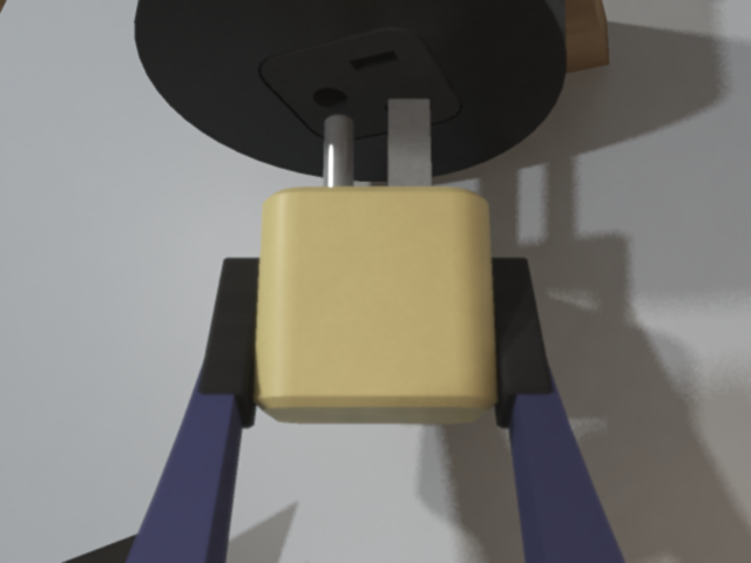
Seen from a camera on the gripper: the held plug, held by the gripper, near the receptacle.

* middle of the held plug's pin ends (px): [375, 119]
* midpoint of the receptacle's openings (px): [362, 91]
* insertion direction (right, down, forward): [0.07, -0.93, 0.35]
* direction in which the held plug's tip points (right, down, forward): [0.00, -0.96, 0.27]
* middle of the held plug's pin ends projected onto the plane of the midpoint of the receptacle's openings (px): [377, 100]
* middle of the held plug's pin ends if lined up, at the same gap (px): [360, 111]

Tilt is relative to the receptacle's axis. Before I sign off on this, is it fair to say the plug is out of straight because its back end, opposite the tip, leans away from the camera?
Yes

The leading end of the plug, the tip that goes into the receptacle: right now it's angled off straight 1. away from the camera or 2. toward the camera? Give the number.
2

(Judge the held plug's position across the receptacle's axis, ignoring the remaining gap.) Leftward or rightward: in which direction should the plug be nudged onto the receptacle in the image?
Leftward

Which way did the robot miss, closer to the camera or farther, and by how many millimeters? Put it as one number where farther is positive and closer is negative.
+2 mm

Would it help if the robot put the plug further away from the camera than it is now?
No

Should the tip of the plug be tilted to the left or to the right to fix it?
The tip should be tilted to the right.

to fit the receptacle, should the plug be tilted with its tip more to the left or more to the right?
right

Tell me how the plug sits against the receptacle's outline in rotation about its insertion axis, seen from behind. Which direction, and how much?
Clockwise, 25 degrees

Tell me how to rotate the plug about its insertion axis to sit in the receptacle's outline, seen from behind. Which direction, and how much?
Counterclockwise, 25 degrees
